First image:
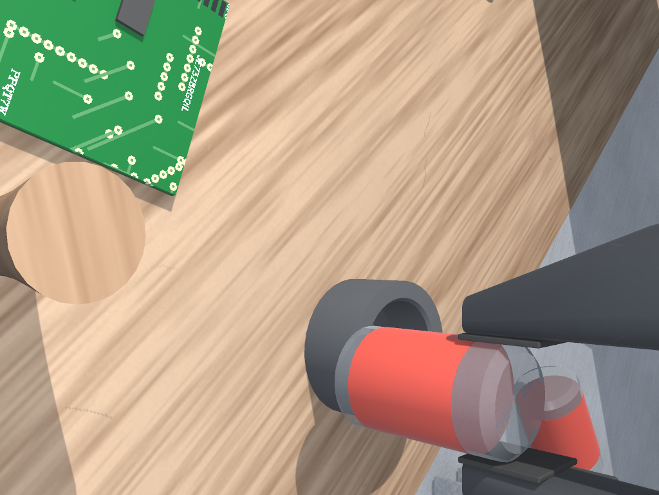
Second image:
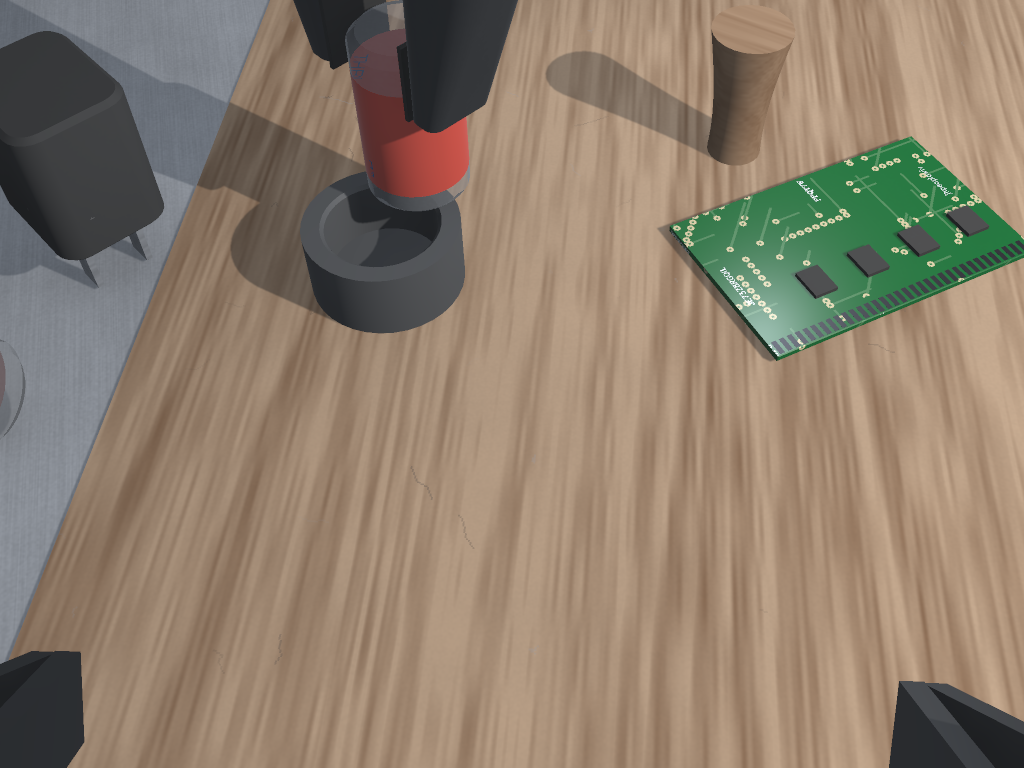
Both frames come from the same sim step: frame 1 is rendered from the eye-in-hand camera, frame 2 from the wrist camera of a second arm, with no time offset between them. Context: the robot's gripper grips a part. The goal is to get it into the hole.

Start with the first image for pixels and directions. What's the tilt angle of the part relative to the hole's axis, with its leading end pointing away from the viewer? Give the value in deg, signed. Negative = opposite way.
0.0
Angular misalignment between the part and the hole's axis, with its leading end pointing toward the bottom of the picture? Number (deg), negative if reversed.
0.0
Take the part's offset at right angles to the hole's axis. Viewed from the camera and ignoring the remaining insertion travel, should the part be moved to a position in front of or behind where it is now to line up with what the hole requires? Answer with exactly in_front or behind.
behind
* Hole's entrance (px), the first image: [401, 351]
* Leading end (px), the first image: [363, 374]
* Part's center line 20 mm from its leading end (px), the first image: [433, 387]
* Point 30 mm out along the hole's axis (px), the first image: [511, 366]
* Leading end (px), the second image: [419, 182]
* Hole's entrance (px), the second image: [380, 222]
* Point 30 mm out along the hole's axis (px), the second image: [362, 111]
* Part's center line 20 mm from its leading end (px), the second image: [411, 110]
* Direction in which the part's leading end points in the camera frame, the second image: [0.02, 0.62, 0.79]
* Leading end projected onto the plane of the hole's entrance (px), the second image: [419, 183]
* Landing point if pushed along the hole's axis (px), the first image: [362, 374]
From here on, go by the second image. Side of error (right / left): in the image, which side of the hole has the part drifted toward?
Right
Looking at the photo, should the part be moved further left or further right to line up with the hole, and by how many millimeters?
Further left, 9.8 mm
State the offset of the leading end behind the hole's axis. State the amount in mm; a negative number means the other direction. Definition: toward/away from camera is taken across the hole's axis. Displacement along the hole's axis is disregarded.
11.3
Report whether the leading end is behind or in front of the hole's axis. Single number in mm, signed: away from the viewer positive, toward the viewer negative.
11.3
